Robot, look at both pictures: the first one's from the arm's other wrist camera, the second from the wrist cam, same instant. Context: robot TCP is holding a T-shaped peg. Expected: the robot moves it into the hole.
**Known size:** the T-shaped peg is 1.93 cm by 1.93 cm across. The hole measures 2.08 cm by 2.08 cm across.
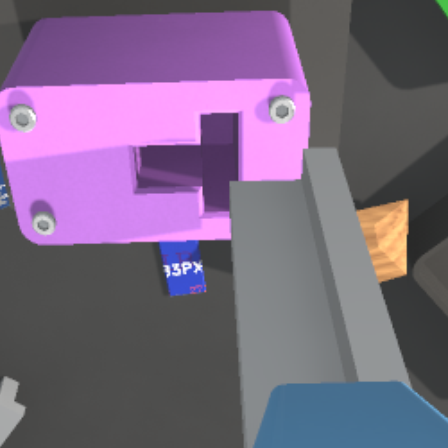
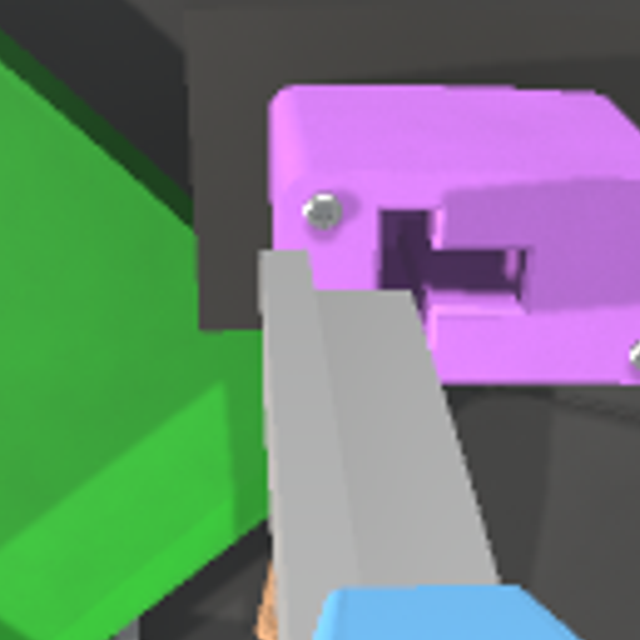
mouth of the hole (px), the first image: (186, 167)
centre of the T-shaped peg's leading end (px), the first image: (280, 198)
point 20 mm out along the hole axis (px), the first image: (185, 216)
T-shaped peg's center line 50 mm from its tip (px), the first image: (308, 366)
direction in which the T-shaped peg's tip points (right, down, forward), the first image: [-0.02, -0.68, 0.73]
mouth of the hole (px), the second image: (454, 281)
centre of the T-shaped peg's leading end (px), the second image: (336, 316)
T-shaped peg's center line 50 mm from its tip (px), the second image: (379, 561)
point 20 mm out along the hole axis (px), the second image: (481, 349)
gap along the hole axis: 12 mm
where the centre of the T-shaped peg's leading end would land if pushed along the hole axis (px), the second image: (328, 275)
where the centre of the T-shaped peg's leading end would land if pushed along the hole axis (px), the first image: (275, 169)
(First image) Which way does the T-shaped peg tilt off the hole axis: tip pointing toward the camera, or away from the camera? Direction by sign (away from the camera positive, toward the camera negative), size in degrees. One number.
0.0
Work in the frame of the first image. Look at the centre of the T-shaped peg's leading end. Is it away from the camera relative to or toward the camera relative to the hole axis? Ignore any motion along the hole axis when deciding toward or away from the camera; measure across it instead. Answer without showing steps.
away
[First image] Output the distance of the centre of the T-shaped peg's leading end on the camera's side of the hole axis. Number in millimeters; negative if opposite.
-2
